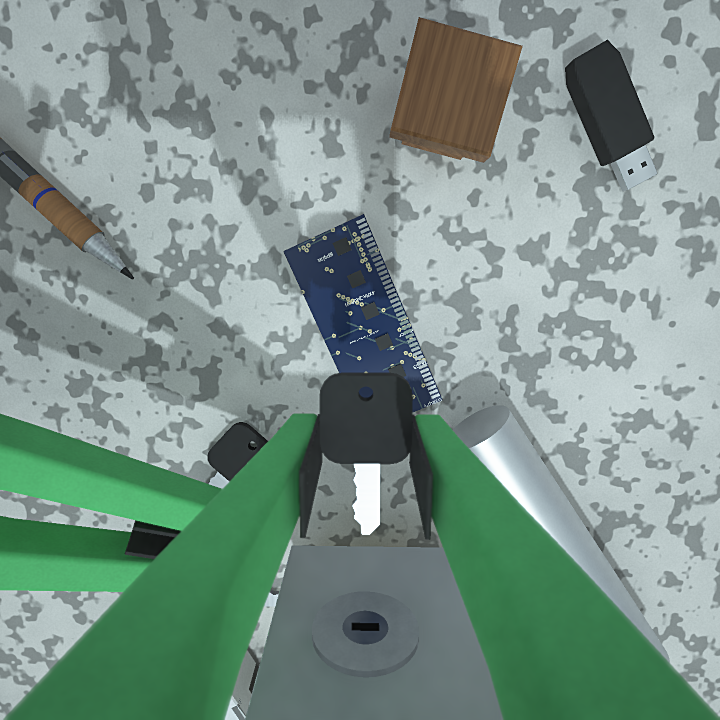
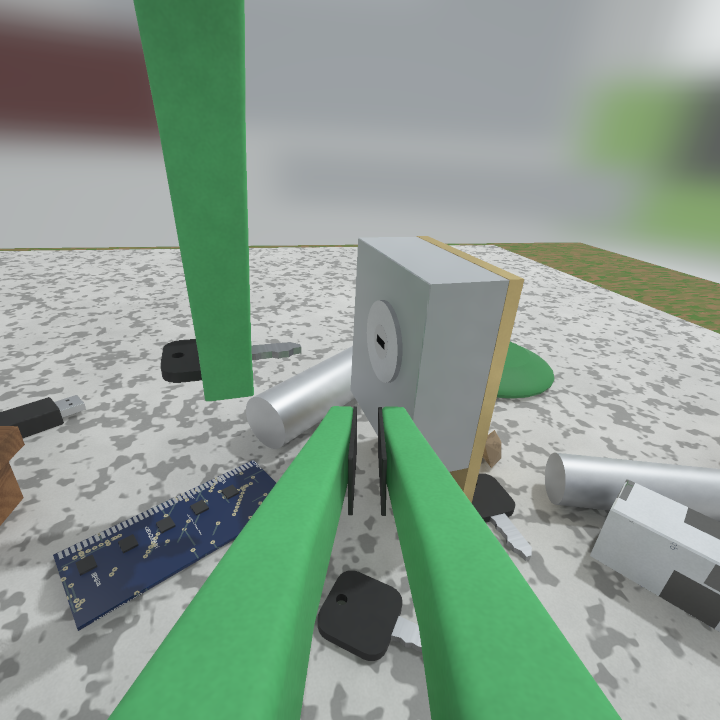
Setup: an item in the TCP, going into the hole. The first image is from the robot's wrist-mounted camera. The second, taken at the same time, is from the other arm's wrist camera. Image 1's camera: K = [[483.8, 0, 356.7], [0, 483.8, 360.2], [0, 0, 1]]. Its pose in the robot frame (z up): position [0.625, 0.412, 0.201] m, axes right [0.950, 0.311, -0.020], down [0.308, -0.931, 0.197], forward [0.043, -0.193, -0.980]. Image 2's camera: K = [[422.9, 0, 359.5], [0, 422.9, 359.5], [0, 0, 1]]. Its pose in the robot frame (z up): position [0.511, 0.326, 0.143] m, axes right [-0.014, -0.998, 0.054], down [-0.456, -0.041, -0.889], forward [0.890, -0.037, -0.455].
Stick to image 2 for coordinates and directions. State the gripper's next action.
It's lined up and straight, so slide it straight in.
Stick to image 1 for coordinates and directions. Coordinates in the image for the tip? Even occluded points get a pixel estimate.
(365,531)
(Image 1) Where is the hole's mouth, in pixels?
(365,626)
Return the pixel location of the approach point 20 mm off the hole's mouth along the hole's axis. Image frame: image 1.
(365,566)
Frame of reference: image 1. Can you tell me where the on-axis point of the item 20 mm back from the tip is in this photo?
(365,465)
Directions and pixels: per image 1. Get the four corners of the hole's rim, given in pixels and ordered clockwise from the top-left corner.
(351,622), (379,623), (379,631), (351,630)
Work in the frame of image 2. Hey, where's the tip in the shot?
(300,348)
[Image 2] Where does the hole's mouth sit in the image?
(380,341)
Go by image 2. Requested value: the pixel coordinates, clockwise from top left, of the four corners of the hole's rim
(377,333), (385,342), (384,350), (376,341)
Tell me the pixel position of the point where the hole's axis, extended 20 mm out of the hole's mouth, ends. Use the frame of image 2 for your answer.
(330,346)
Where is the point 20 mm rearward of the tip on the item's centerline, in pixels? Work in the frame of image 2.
(243,354)
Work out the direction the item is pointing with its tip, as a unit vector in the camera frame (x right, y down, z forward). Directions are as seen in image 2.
[0.94, -0.10, 0.32]
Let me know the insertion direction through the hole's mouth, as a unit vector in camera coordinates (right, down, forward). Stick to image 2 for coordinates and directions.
[0.95, -0.10, 0.31]
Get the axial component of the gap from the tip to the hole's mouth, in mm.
31
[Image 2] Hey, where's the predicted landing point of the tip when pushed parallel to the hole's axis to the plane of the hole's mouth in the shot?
(380,341)
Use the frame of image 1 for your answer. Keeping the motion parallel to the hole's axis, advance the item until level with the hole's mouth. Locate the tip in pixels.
(365,627)
